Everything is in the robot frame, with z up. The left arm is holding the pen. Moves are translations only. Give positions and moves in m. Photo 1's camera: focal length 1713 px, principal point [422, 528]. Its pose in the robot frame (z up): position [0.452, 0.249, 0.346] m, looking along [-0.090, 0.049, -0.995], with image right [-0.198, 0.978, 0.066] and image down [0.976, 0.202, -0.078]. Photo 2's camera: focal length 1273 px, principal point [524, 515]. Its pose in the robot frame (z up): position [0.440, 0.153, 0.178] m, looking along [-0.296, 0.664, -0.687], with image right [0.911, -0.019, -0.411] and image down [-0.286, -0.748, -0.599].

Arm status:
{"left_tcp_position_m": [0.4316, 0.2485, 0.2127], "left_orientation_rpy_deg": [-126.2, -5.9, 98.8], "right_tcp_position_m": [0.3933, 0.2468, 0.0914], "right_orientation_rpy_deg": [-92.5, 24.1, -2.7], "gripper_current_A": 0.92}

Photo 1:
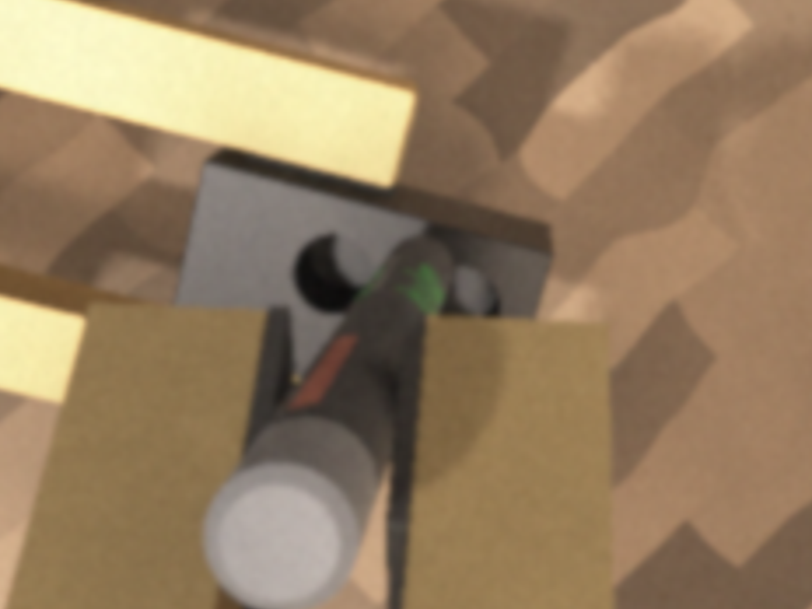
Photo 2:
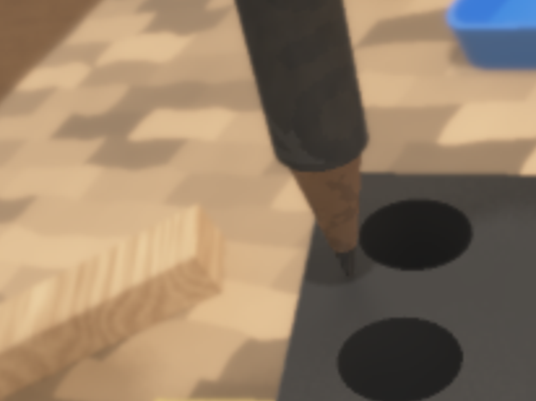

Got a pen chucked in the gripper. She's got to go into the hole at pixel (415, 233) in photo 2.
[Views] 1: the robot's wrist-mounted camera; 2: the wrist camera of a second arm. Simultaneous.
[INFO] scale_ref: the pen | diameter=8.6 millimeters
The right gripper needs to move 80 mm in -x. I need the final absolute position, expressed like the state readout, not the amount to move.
[0.3133, 0.2468, 0.0914]

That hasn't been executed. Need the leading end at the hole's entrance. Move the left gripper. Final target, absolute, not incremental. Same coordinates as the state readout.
[0.4372, 0.2547, 0.2102]
